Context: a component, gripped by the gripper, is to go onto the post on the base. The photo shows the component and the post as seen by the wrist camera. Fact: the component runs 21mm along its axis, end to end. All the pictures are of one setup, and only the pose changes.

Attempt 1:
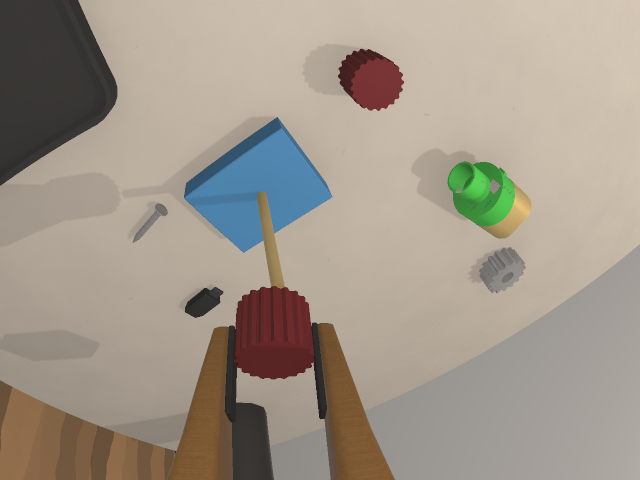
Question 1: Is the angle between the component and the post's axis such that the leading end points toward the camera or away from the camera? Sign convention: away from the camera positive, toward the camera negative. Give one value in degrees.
0
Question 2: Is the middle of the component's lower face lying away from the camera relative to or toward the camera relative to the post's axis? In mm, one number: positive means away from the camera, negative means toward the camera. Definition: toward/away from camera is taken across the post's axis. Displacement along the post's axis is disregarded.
-2.1
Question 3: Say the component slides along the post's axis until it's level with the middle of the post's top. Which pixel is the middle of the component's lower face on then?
(268, 285)

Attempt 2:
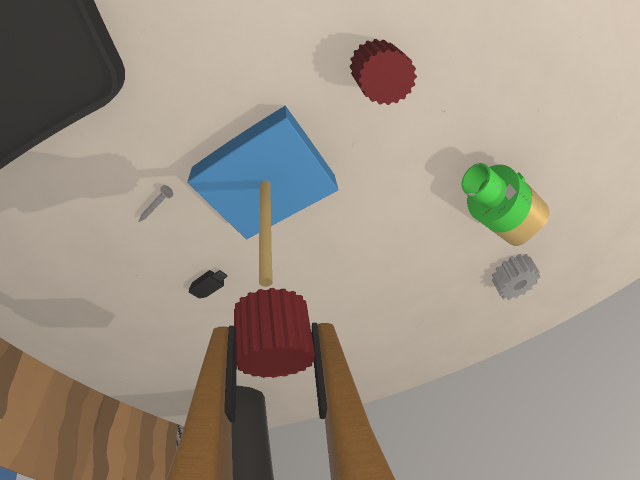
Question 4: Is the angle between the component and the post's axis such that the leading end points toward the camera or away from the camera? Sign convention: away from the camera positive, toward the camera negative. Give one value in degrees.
-4
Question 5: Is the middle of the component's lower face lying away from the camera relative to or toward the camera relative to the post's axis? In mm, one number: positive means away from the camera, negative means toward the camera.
-0.9
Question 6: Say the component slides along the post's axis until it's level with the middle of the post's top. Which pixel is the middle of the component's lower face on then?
(269, 280)

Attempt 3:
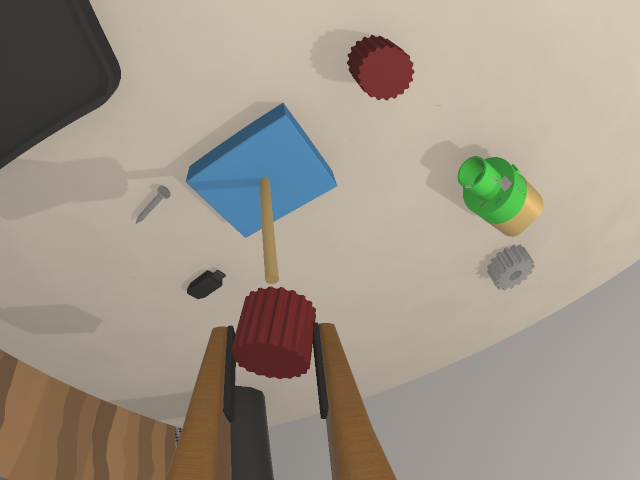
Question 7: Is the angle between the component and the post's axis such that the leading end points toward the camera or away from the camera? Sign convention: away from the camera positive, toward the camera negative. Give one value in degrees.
1
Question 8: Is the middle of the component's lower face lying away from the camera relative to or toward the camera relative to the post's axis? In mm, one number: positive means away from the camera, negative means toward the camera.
0.5
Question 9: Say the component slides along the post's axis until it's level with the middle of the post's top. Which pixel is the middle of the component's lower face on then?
(276, 280)

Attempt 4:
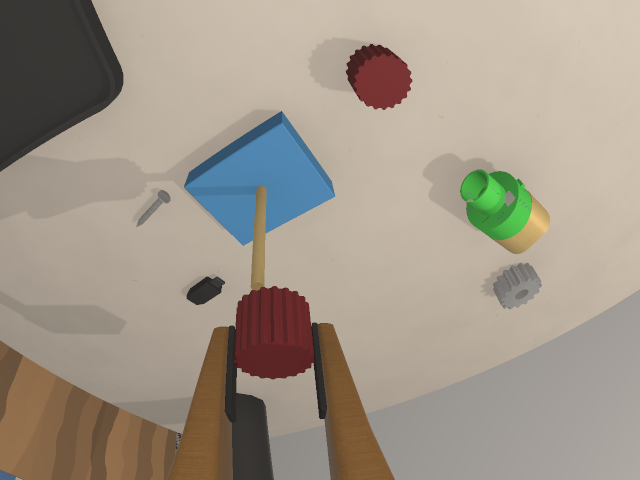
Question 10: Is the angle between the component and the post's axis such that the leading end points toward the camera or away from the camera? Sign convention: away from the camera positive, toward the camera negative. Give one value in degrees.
0
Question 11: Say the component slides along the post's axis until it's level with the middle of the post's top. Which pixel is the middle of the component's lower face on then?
(272, 286)

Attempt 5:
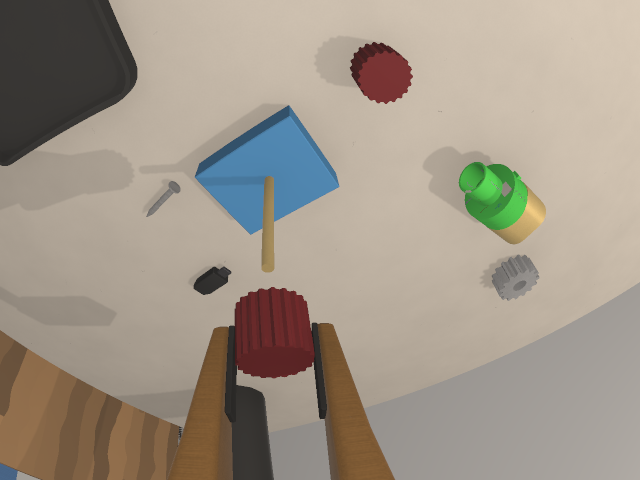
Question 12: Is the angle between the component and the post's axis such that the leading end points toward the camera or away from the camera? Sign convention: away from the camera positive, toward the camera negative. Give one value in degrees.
-4
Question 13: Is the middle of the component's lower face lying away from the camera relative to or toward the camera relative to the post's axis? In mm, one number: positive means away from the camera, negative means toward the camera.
-1.2
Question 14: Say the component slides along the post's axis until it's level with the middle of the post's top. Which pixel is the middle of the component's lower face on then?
(270, 266)

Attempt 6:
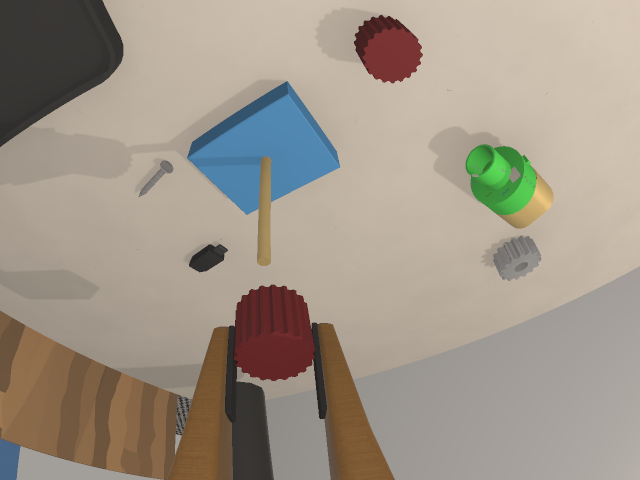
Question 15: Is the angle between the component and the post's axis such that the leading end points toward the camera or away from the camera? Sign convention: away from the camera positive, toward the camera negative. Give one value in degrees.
16
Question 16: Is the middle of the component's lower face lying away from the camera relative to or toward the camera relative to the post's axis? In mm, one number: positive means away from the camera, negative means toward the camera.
5.1
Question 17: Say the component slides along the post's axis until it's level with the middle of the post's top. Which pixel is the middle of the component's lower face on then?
(271, 269)

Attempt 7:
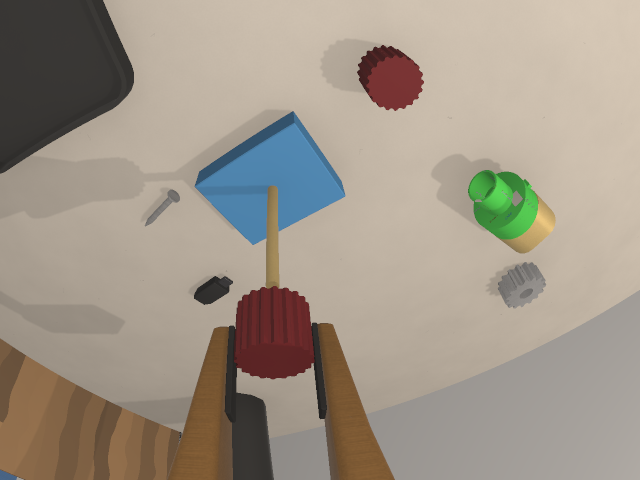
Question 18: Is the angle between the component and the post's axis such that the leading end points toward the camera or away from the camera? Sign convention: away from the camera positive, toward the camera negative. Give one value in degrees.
0
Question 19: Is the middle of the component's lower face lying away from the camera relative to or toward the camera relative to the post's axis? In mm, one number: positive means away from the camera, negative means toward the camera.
-0.1
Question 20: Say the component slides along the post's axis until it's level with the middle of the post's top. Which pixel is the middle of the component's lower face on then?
(272, 285)
